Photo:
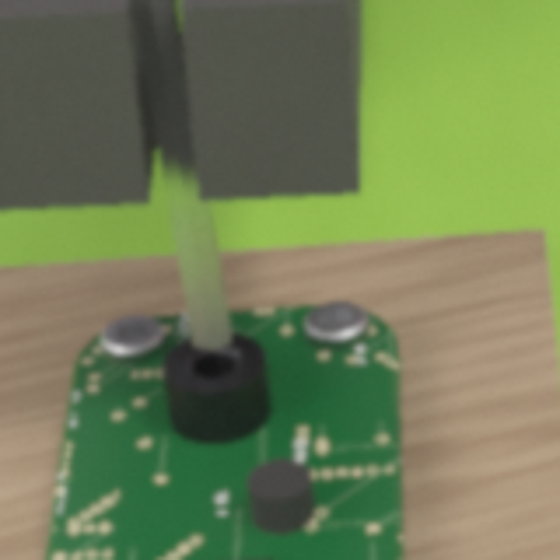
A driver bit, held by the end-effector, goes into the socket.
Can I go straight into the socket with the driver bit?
No. Tilt the driver bit's top 2 degrees to the right and 3 degrees toward the viewer, pivoting on its leading end. Move the driver bit 1 mm toward the viewer. Then guide it straight in.
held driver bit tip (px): (213, 340)
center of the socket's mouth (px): (214, 361)
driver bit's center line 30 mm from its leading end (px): (159, 30)
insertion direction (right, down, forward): [0.07, 0.88, 0.47]
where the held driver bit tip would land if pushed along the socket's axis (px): (215, 356)
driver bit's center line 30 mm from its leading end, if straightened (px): (174, 37)
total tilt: 4 degrees
